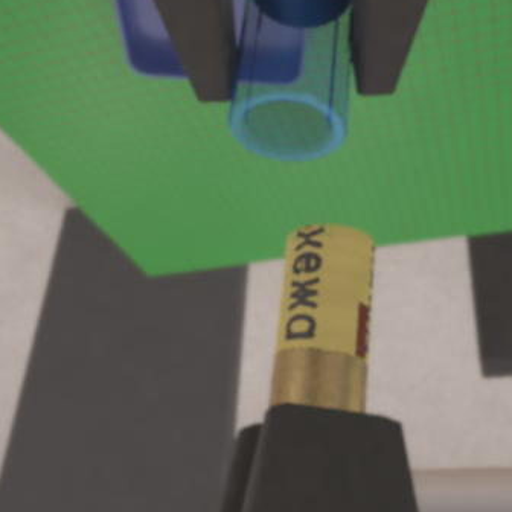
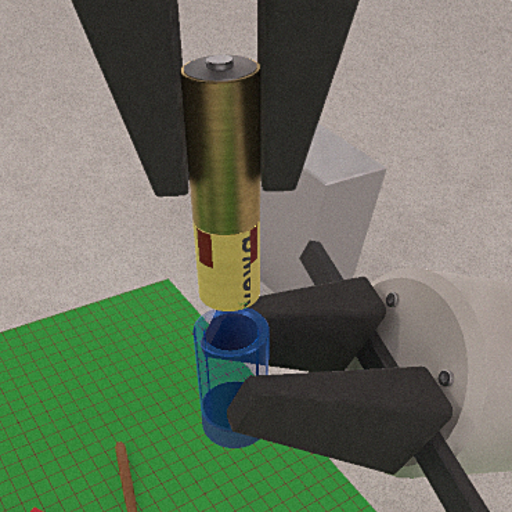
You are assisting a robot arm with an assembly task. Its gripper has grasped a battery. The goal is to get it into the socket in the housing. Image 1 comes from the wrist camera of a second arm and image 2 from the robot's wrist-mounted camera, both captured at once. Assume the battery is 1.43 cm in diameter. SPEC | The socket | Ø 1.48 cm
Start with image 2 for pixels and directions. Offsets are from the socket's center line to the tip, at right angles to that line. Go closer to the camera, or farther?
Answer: Farther.
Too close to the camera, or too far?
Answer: Too close.
